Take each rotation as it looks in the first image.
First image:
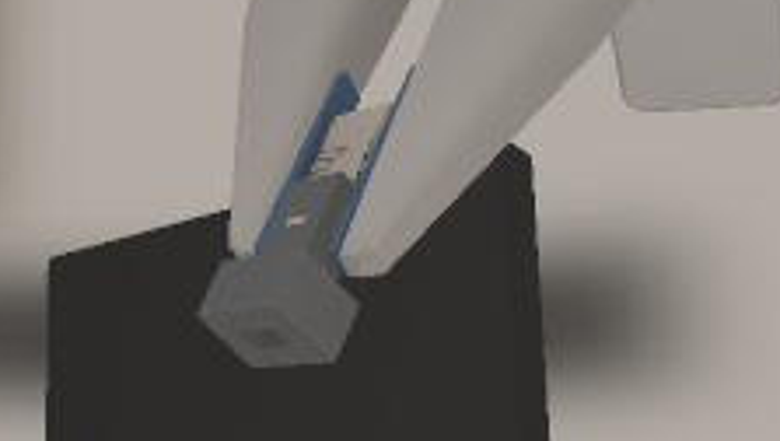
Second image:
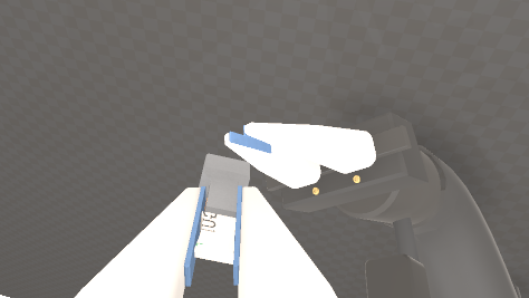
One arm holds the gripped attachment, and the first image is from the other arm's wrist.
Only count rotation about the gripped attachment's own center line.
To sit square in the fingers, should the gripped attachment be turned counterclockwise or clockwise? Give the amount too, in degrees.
clockwise, 14 degrees
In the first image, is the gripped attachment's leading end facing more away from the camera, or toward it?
toward
